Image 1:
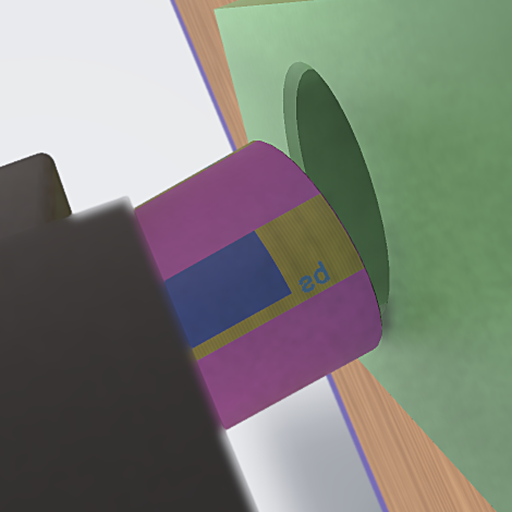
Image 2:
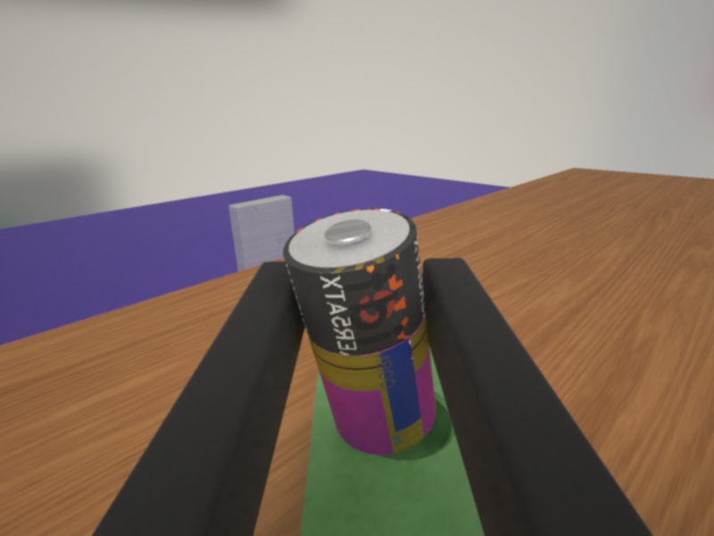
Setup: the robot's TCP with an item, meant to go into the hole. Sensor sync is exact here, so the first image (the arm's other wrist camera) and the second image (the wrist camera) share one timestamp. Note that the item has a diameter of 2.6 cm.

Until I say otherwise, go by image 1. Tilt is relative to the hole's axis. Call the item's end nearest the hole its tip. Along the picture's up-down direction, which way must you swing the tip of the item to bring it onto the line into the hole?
Downward
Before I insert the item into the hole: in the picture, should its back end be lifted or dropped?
Lifted
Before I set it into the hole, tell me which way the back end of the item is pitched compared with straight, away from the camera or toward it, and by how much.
Toward the camera by 5.1°
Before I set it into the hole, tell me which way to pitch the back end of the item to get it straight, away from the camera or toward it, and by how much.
Away from the camera by 5.1°
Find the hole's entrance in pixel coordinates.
(330,192)
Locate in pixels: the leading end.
(309,245)
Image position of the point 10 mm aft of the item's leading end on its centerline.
(229,289)
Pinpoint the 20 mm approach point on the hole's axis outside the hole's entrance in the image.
(154,251)
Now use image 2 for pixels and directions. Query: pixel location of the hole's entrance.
(400,416)
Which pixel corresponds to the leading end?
(384,409)
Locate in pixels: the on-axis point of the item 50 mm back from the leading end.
(348,235)
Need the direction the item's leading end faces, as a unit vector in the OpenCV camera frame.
[0.17, 0.84, 0.51]
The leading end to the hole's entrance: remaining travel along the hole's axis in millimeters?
4 mm
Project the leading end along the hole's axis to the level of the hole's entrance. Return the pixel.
(384,421)
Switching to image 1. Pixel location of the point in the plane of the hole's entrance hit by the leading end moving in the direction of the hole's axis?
(344,233)
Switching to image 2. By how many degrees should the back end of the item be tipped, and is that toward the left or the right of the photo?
7.9°, toward the right.
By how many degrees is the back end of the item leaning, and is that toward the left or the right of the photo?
7.9°, toward the left.
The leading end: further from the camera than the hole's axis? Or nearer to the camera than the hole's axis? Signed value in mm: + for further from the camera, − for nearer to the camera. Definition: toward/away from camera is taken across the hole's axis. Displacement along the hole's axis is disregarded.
-2
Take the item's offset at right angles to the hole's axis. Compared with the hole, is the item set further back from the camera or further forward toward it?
Further forward
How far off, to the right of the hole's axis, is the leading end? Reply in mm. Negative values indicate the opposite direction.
-4
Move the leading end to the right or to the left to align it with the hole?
Right
